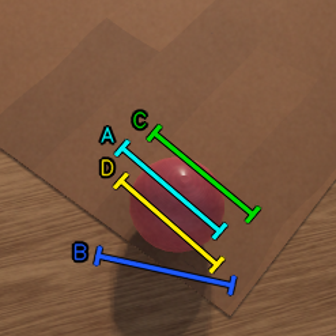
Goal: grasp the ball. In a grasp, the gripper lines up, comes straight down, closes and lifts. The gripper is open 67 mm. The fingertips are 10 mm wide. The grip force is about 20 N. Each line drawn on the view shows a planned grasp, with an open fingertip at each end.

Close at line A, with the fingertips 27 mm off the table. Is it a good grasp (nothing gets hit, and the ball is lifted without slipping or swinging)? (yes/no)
yes
